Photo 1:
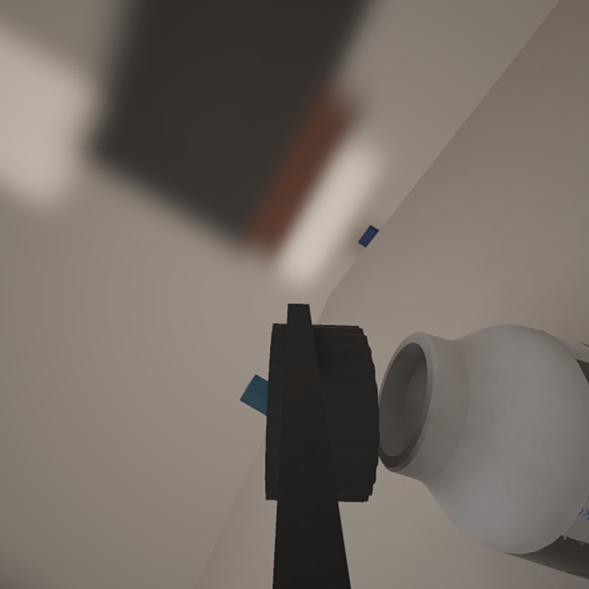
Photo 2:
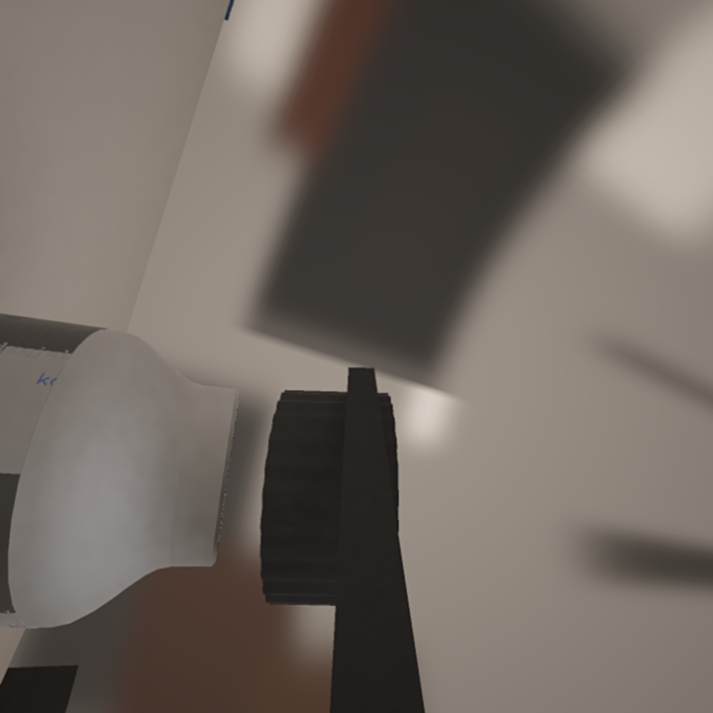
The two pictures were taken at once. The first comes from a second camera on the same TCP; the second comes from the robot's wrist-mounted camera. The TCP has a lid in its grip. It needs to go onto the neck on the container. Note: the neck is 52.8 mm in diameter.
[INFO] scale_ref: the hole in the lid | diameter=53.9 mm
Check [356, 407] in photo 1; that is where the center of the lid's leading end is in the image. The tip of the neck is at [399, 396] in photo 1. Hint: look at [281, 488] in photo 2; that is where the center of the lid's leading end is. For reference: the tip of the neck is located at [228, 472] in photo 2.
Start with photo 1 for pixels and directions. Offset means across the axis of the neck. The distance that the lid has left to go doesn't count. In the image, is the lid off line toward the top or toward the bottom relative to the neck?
Toward the bottom

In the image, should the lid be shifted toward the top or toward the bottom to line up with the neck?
Toward the top
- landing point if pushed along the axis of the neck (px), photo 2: [226, 485]
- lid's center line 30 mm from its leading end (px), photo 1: [275, 404]
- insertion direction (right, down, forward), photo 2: [-0.96, -0.13, -0.25]
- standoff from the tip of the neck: 16 mm
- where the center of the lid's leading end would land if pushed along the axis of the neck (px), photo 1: [398, 420]
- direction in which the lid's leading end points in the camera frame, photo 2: [-1.00, -0.03, -0.01]

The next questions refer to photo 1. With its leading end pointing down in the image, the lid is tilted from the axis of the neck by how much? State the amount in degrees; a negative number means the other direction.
-15

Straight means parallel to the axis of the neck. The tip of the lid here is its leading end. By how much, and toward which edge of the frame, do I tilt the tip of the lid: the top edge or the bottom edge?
15° toward the bottom edge
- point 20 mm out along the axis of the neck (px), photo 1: [349, 381]

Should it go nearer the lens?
No

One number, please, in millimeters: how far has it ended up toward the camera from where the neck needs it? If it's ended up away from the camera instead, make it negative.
+4 mm
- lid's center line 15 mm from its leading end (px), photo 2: [330, 490]
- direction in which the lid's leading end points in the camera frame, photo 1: [1.00, 0.03, 0.01]
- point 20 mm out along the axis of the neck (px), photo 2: [291, 476]
